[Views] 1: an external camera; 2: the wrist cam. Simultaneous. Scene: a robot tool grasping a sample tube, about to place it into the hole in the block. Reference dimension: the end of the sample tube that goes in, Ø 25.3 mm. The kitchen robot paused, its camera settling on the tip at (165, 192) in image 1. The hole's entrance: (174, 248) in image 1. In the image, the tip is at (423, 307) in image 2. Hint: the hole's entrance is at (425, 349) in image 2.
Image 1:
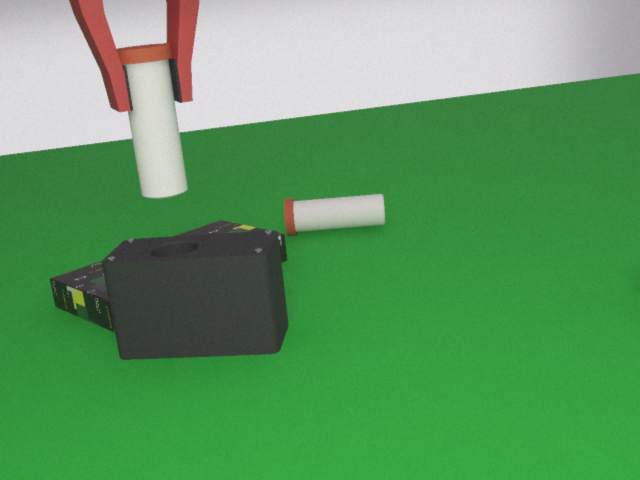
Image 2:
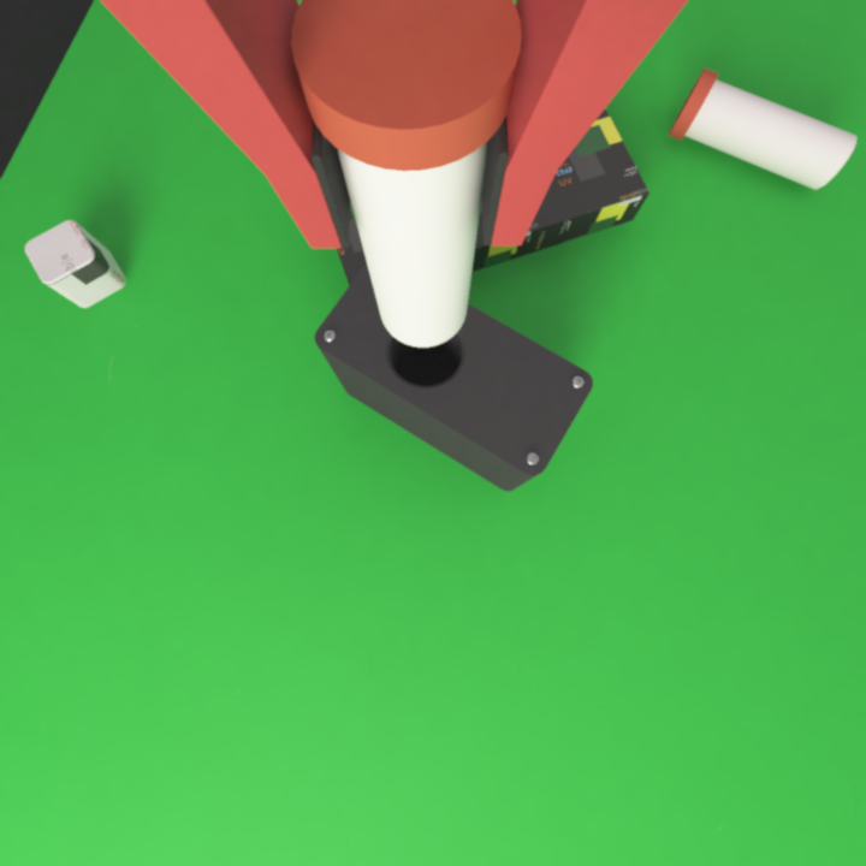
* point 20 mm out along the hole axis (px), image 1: (168, 214)
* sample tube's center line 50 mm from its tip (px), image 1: (150, 102)
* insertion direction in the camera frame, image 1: [0.09, 0.95, 0.31]
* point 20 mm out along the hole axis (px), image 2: (424, 325)
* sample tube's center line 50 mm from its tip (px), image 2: (416, 188)
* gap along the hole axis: 32.6 mm
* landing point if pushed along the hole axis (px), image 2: (425, 349)
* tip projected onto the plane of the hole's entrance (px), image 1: (174, 248)
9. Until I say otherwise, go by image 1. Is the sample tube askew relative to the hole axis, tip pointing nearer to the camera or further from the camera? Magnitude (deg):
0°
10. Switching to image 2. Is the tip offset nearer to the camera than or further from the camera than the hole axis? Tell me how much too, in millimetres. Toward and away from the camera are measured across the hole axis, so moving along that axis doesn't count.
0.0 mm
